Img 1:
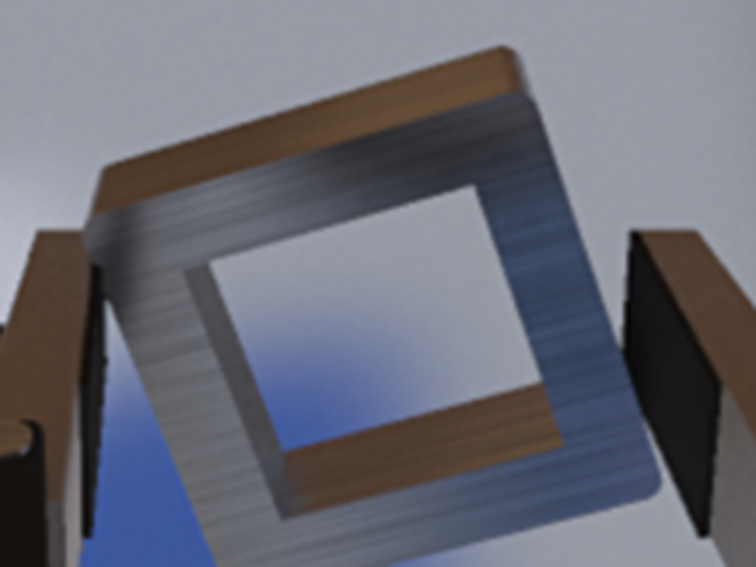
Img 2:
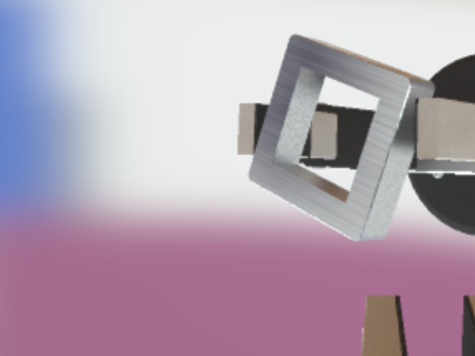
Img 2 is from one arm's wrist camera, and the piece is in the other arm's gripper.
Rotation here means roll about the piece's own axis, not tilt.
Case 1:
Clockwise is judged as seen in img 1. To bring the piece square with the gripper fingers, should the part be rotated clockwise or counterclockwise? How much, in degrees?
20° clockwise
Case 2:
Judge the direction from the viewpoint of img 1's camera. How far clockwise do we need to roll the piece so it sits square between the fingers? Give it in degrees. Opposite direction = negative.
+20
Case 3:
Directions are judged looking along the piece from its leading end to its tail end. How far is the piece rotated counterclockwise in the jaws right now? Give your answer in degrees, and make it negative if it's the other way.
-20
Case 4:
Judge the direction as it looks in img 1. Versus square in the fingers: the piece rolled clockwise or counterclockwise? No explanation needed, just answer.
counterclockwise
